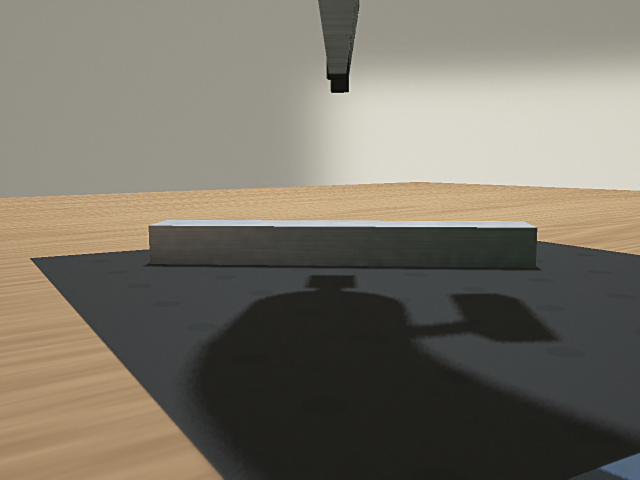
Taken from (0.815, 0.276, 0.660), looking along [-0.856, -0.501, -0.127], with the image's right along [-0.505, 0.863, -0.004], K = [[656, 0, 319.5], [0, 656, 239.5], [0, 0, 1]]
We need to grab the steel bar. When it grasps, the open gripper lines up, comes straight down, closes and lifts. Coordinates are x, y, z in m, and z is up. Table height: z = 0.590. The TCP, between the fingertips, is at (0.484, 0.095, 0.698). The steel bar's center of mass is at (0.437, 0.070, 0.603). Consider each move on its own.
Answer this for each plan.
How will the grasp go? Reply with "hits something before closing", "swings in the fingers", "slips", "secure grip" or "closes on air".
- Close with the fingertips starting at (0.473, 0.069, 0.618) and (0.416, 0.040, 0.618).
closes on air
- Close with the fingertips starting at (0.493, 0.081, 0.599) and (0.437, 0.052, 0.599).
hits something before closing
